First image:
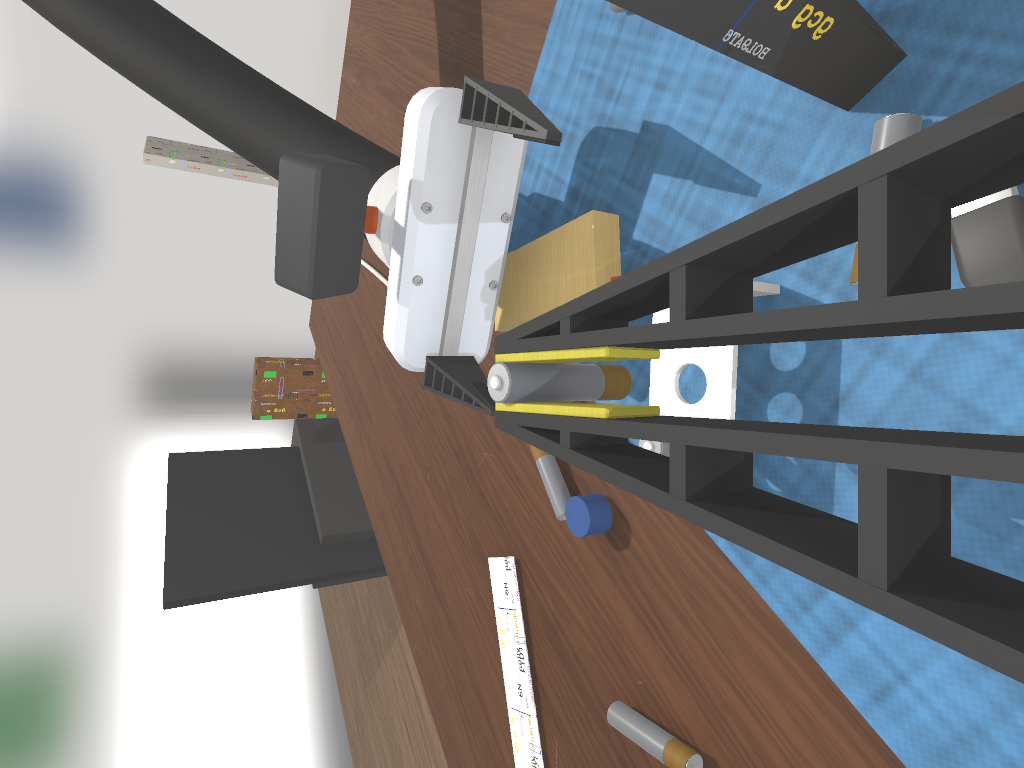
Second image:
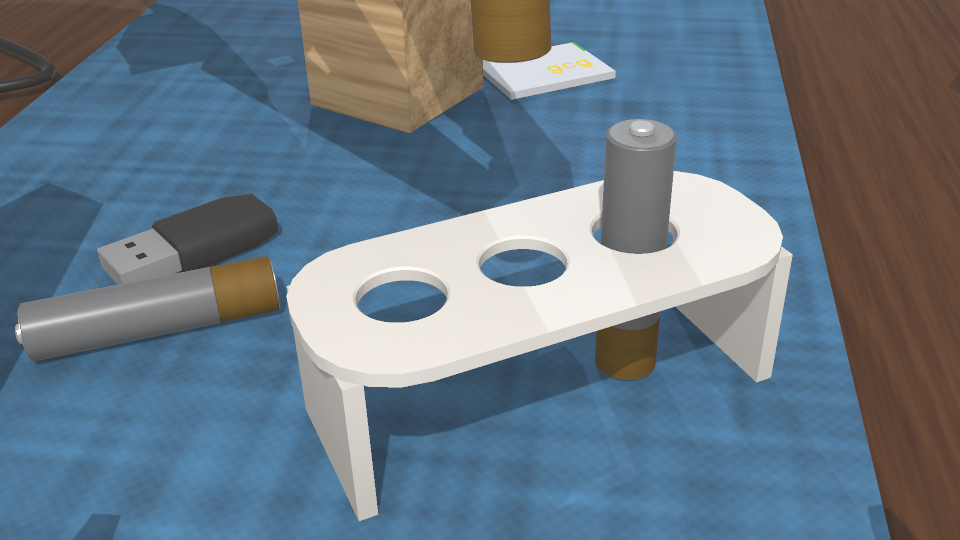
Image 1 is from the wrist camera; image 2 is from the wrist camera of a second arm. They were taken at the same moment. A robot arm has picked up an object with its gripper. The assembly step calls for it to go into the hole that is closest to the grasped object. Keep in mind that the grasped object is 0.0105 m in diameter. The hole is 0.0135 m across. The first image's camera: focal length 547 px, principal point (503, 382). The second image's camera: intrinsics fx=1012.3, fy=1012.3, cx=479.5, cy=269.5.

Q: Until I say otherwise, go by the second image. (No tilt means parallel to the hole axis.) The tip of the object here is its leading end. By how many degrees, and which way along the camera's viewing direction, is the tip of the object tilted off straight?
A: 5° toward the camera
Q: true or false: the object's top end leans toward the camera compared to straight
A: false
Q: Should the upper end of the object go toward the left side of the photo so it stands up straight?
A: No
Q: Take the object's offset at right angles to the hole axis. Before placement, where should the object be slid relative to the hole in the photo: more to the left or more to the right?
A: It should be slid more to the right.
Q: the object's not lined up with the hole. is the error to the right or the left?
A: to the left
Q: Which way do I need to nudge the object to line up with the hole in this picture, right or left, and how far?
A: Right, 1.4 mm
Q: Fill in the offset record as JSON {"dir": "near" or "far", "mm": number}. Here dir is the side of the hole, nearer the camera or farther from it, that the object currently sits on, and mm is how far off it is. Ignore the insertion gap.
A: {"dir": "far", "mm": 1.7}
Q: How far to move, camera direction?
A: 1.7 mm toward the camera.
